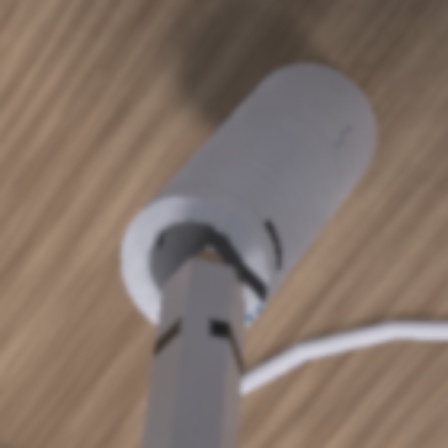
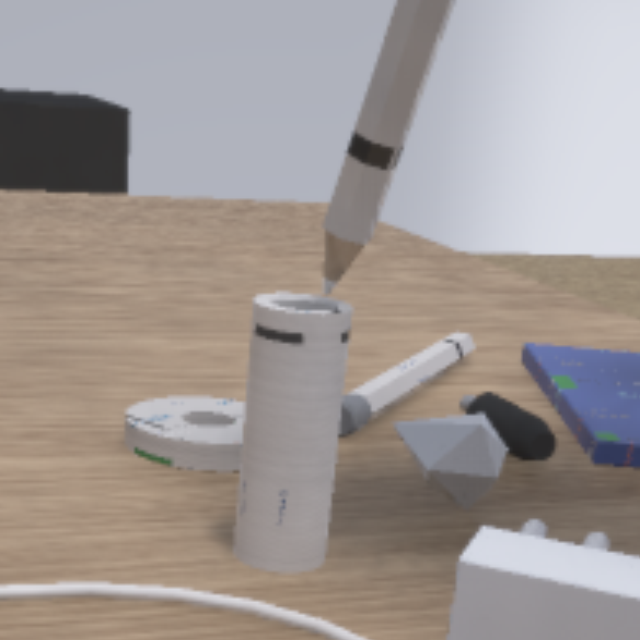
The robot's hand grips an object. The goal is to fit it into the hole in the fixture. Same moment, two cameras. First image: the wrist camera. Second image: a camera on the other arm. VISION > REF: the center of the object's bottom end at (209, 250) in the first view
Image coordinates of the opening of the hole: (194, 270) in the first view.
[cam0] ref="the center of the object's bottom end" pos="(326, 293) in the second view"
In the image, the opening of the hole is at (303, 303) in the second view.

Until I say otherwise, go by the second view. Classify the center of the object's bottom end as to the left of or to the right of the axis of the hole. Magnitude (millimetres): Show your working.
Leading end at (326, 293), hole at (303, 303)
Gap along the axis ≈ 1.9 mm
Pushed straight in, it lands at (325, 303)
Its miss has a component of 21.9 px to the right
Scale that way ≈ 5.07 px/mm
Offset = 21.9 / 5.07 = 4.3 mm
Answer: Right, 4.3 mm
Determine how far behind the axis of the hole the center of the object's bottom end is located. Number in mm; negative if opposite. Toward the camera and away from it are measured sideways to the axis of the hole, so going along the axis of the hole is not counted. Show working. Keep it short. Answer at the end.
The second view: leading end at (326, 293), hole at (303, 303)
The first view: leading end at (209, 250), hole at (194, 270)
Let g be the gap along the axis, d the offset away from the second view's camera, and s the offset to the right in the second view
s ≈ 4.3 mm
In the second view it looks 2.3 mm out along the axis: 0.98 g + 0.19 d = 2.3
In the first view it looks -0.2 mm across the axis (right is positive): -0.93 d + 0.37 s = -0.2
Solving: g = 2.0 mm, d = 1.9 mm
Answer: 1.9
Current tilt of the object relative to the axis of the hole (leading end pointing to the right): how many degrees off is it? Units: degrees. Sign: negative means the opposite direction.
-13
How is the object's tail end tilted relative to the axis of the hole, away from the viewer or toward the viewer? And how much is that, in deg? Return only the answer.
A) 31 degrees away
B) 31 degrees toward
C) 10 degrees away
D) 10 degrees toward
D
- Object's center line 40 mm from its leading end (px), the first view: (194, 405)
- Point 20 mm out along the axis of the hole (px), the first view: (140, 334)
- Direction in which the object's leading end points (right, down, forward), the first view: [0.00, -0.58, 0.81]
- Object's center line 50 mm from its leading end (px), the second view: (414, 35)
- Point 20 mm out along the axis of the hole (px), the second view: (313, 198)
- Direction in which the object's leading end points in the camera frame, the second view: [-0.29, 0.78, 0.55]
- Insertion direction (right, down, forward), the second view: [-0.08, 0.91, 0.41]
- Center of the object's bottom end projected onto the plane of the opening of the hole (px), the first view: (214, 244)
